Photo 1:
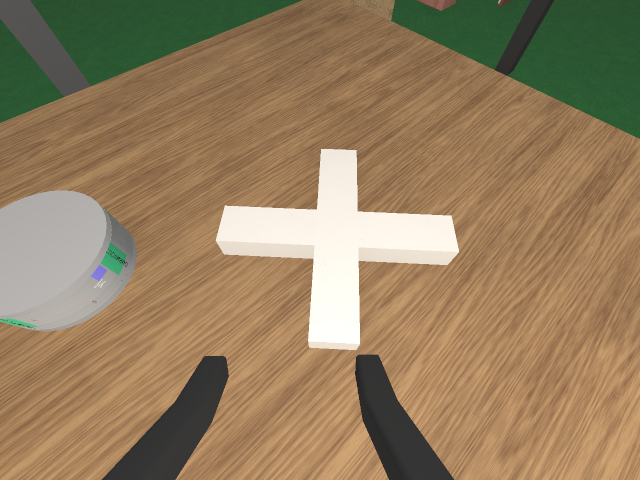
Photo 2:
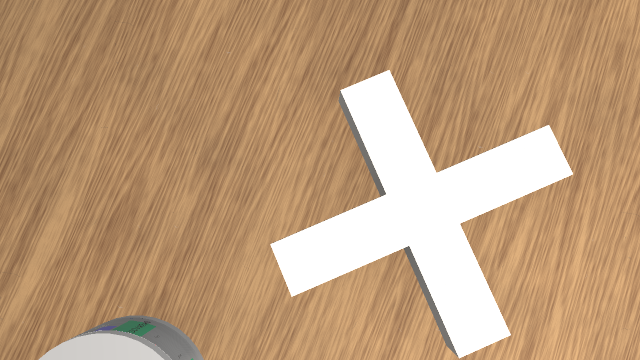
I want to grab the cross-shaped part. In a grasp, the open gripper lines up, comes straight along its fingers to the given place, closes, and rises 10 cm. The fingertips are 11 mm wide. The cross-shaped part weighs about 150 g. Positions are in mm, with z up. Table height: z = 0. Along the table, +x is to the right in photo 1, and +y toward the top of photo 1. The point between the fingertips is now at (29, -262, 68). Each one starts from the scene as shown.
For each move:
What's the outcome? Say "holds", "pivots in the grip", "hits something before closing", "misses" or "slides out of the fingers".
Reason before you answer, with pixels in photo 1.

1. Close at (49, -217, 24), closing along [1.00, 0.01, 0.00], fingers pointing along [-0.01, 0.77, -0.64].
Open fingertips: (293, 293) and (375, 293)
Their height above the table: 24 mm
Way in: clear.
The fingers overlap it by 1 mm from their tips.
They meet a corner or a slope.
That's too steep for friction to hold.
Answer: slides out of the fingers

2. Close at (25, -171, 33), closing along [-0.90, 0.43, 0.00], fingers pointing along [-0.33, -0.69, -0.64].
Open fingertips: (263, 206) and (331, 234)
Their height above the table: 33 mm
Way in: clear.
Between the pads: nothing. They close 11 mm to the side of it.
Answer: misses

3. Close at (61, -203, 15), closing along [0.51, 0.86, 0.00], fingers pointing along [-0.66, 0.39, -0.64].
Open fingertips: (333, 309) and (369, 248)
Their height above the table: 15 mm
Way in: a finger hits the cross-shaped part at (394, 249).
Answer: hits something before closing

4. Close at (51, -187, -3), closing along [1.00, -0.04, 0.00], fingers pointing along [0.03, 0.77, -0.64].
Open fingertips: (301, 264) and (369, 266)
Their height above the table: -3 mm
Way in: a finger hits the table at (381, 281).
Answer: hits something before closing

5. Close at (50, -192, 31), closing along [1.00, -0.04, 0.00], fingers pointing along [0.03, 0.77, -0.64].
Open fingertips: (297, 249) and (376, 252)
Their height above the table: 31 mm
Way in: clear.
Between the pads: nothing. They close 8 mm to the side of it.
Answer: misses

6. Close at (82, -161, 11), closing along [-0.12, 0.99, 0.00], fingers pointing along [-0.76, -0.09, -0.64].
Open fingertips: (371, 198) and (385, 254)
Their height above the table: 11 mm
Way in: a finger hits the cross-shaped part at (416, 250).
Answer: hits something before closing
